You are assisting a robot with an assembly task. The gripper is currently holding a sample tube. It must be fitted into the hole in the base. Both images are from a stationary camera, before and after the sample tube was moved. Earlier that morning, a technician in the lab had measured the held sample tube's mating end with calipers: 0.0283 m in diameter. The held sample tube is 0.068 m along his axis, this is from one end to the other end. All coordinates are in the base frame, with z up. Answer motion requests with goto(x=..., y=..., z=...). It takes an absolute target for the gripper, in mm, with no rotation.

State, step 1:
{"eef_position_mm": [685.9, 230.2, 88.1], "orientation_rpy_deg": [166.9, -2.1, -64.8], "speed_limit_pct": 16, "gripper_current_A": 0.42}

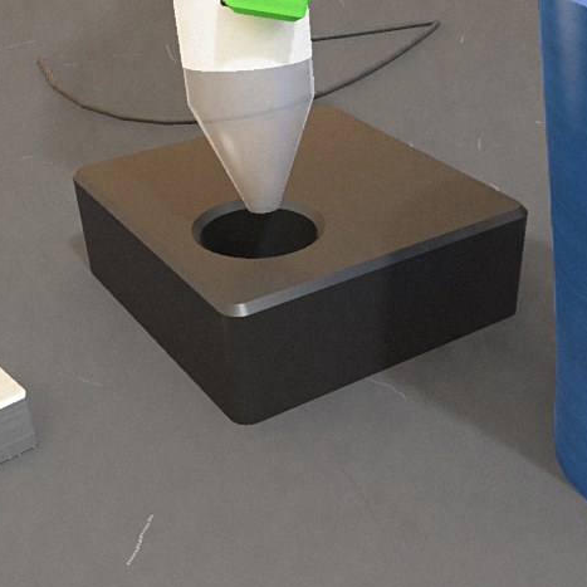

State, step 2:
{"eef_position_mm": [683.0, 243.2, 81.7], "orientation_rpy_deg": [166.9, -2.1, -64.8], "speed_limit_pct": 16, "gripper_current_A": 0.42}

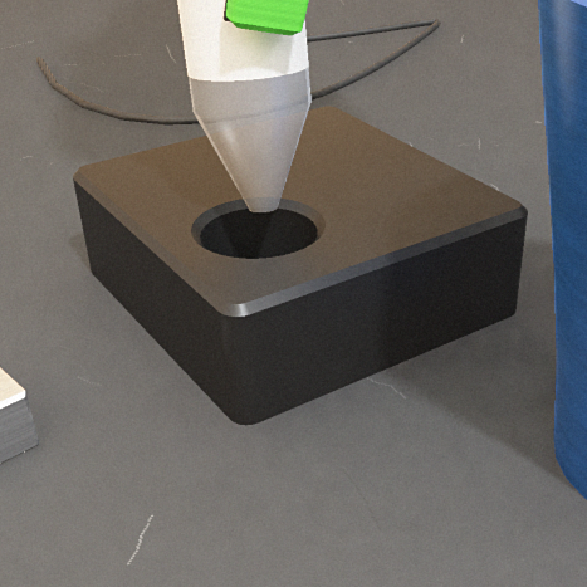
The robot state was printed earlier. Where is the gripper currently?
[683.0, 243.2, 81.7]
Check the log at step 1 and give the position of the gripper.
[685.9, 230.2, 88.1]
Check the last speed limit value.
16%
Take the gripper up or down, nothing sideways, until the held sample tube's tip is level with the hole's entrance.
goto(x=683.0, y=243.2, z=78.6)
